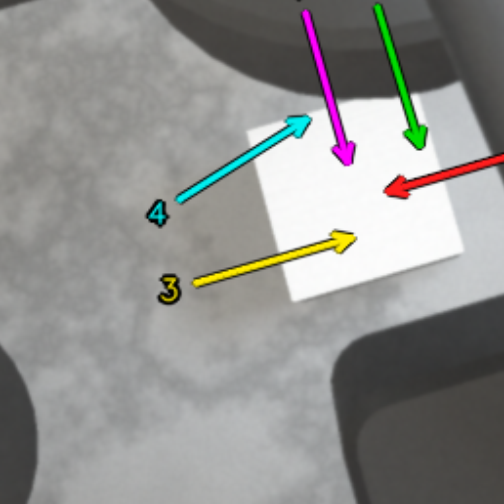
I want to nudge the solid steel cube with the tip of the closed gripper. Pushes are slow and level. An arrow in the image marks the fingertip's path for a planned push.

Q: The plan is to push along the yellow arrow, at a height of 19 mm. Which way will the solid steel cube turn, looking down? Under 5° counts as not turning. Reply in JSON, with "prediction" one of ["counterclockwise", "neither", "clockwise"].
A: {"prediction": "counterclockwise"}
